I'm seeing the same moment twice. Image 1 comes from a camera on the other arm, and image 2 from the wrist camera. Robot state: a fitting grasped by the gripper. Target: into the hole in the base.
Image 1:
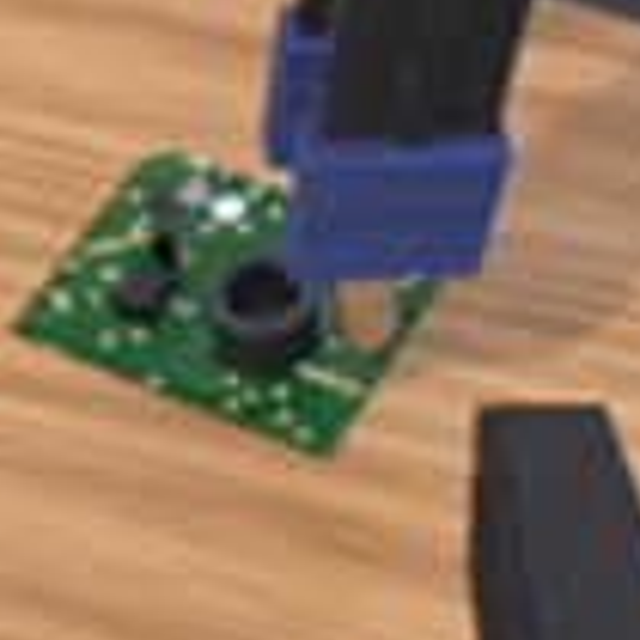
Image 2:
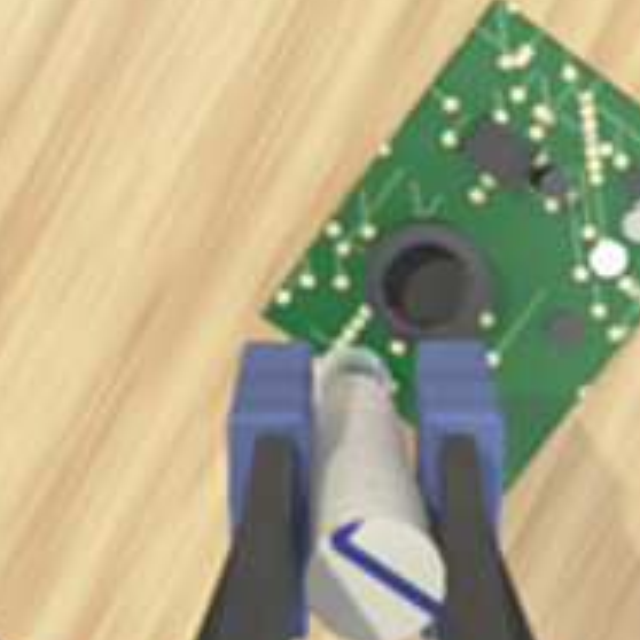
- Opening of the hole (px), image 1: [261, 289]
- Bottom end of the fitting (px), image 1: [357, 325]
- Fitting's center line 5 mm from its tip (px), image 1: [360, 297]
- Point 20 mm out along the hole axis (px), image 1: [249, 176]
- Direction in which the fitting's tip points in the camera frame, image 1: [-0.04, 0.60, 0.80]
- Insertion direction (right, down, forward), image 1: [0.06, 0.57, 0.82]
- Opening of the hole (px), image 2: [426, 287]
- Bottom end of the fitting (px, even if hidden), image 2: [350, 382]
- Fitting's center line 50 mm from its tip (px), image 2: [373, 569]
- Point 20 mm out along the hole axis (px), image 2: [438, 315]
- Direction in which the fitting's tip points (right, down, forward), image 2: [-0.05, -0.24, 0.97]
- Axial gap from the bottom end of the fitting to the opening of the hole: 1 mm
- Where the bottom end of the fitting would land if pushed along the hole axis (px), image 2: [350, 381]
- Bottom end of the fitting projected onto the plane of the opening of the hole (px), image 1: [357, 328]
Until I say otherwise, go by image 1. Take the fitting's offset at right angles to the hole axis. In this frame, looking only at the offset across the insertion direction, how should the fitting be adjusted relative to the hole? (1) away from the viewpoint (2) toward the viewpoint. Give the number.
1
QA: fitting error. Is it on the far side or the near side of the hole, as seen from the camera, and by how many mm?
Near side, 8 mm
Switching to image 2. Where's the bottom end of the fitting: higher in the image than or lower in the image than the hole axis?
Lower
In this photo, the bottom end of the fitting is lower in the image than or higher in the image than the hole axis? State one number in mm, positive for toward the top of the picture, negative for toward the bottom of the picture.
-11
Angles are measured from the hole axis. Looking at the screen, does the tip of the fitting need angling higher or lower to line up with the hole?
Lower
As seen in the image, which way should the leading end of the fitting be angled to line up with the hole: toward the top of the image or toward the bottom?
bottom
